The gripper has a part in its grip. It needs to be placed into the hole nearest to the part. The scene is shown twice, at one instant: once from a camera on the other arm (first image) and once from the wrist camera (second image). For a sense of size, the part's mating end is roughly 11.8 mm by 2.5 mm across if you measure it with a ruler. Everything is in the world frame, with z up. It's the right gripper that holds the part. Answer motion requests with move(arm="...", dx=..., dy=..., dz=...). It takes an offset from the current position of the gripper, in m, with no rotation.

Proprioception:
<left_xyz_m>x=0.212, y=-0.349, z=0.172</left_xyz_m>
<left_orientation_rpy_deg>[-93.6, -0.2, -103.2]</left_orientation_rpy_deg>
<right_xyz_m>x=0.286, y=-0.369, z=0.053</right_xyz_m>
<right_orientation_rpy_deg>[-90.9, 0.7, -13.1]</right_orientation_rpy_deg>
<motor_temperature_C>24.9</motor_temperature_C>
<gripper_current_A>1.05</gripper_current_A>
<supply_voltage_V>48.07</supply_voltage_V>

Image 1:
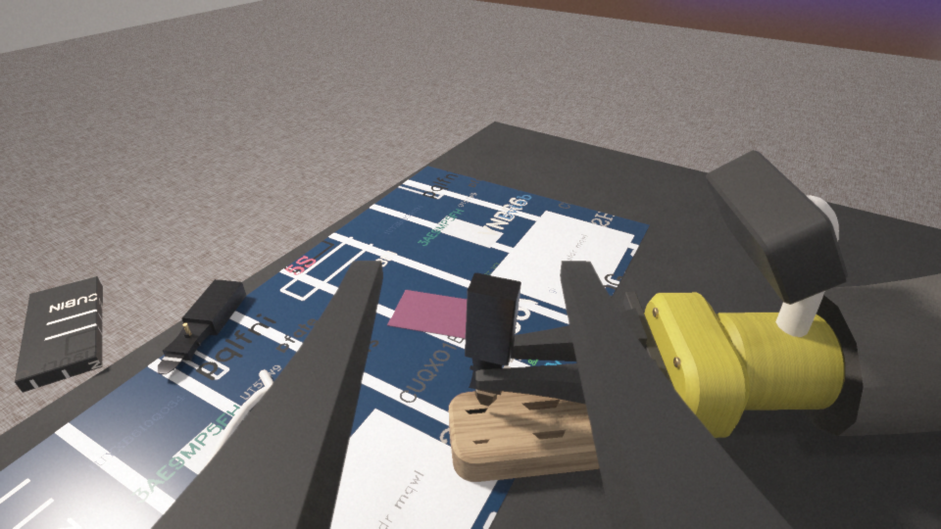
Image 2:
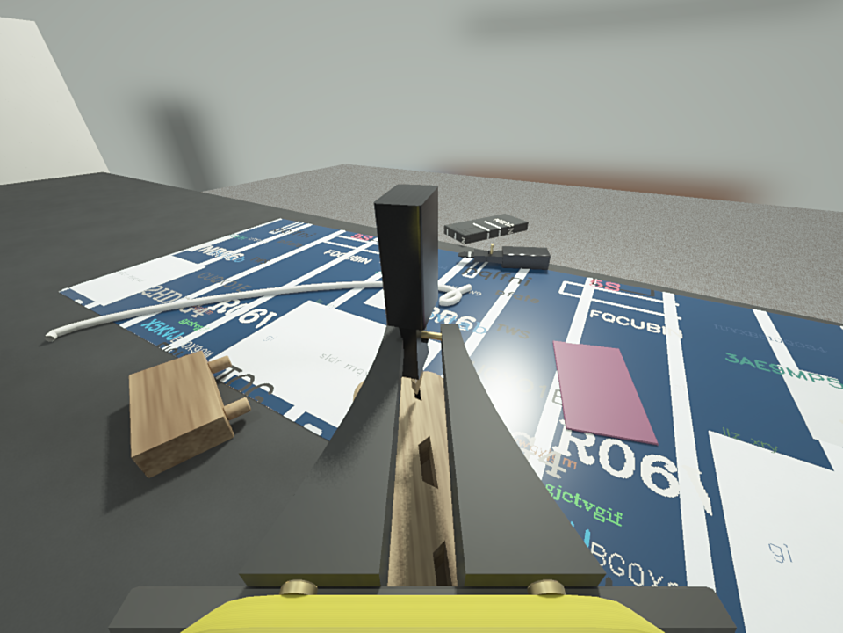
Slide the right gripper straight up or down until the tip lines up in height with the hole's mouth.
move(arm="right", dx=0.000, dy=0.000, dz=-0.005)
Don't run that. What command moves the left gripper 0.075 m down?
move(arm="left", dx=0.000, dy=0.000, dz=-0.075)
